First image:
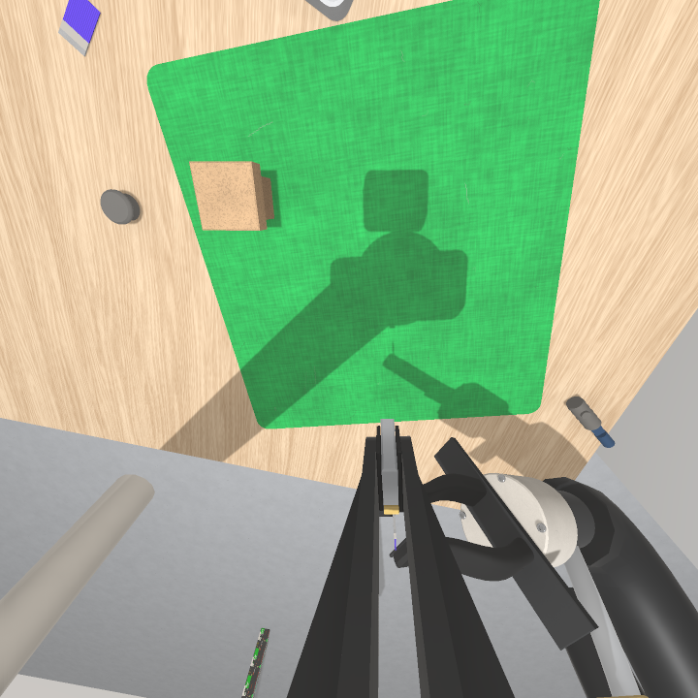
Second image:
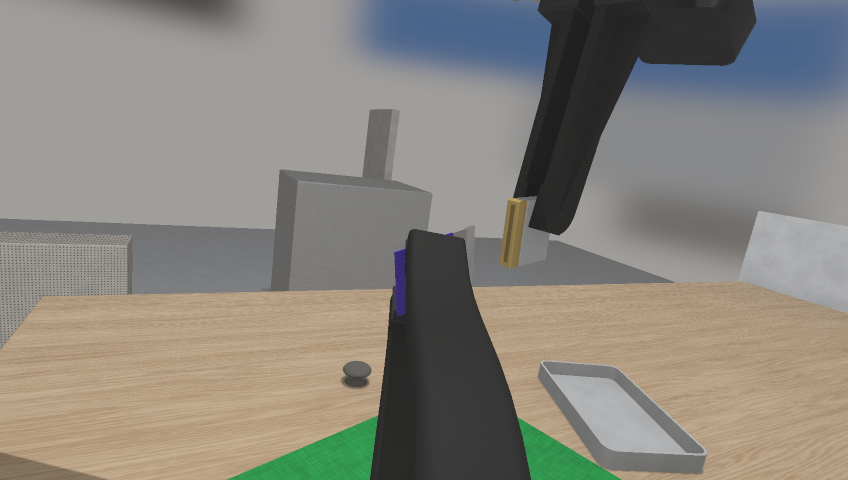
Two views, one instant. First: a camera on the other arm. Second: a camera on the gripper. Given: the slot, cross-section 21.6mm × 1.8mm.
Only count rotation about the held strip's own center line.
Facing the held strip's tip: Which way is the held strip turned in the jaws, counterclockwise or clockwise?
clockwise

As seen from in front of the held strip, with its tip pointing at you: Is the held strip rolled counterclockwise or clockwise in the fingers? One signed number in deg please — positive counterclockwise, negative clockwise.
-22.1

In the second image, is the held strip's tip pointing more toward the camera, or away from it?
away

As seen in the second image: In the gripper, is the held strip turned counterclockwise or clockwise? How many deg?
counterclockwise, 22.1°
